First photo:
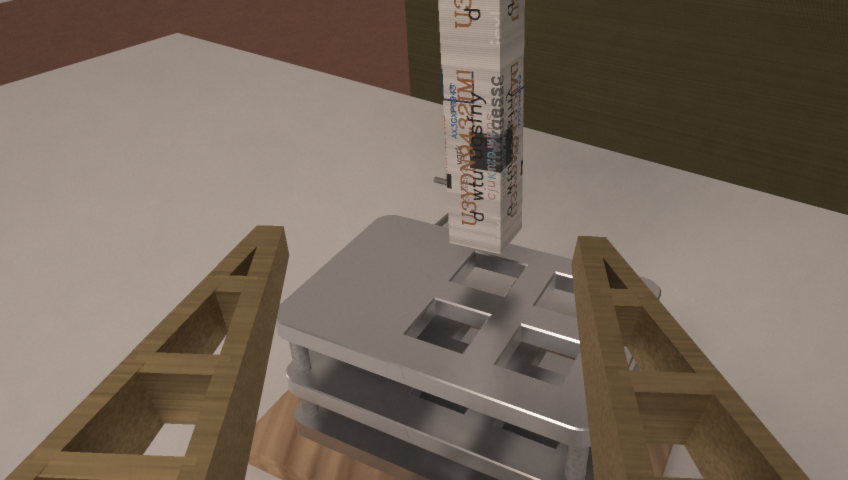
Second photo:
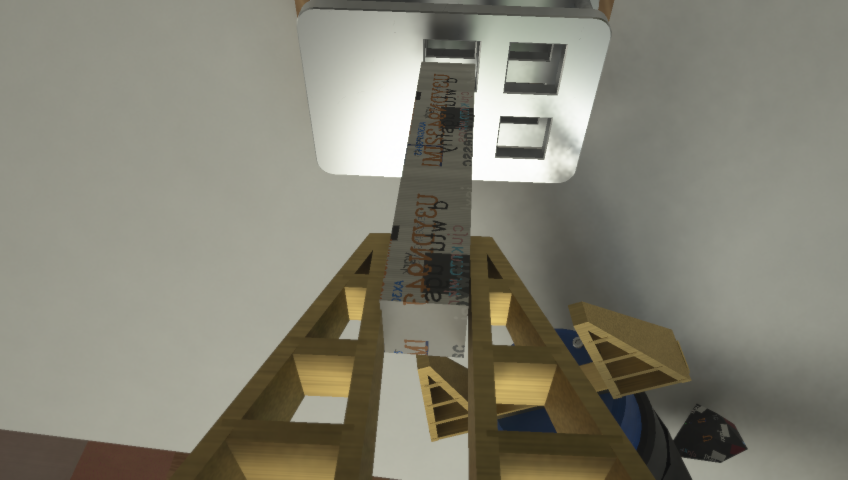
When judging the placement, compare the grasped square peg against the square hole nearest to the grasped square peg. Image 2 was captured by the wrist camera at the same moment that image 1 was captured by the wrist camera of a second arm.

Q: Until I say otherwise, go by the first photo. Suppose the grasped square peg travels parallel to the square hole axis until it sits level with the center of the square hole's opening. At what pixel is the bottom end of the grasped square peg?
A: (486, 271)

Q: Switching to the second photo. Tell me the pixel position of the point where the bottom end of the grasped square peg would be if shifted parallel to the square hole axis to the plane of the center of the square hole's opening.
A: (448, 65)

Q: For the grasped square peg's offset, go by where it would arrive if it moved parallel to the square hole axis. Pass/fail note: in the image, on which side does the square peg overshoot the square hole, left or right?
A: Left

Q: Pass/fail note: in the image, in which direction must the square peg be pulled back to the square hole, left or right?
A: Right

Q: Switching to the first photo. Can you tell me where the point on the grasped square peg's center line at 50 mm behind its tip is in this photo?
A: (483, 62)

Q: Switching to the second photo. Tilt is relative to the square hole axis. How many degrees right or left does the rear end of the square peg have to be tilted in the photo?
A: 2° right.

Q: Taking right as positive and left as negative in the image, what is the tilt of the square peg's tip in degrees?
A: 2°

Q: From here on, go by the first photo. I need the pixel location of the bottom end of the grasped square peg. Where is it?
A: (486, 235)

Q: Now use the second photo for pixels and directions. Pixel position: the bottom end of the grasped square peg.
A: (447, 87)

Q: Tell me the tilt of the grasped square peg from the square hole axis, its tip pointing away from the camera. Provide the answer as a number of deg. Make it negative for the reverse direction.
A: 2

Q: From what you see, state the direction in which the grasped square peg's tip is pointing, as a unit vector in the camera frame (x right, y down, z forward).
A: [0.08, -0.69, 0.72]

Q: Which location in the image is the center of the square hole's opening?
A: (451, 66)

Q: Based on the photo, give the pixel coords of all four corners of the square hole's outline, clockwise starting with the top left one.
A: (424, 40), (480, 42), (475, 91), (423, 89)

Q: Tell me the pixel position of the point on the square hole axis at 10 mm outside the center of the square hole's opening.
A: (450, 83)

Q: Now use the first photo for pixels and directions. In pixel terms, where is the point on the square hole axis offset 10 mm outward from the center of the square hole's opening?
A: (488, 244)

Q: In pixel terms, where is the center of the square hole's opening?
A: (488, 272)

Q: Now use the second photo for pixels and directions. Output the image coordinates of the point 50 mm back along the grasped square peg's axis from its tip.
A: (437, 193)
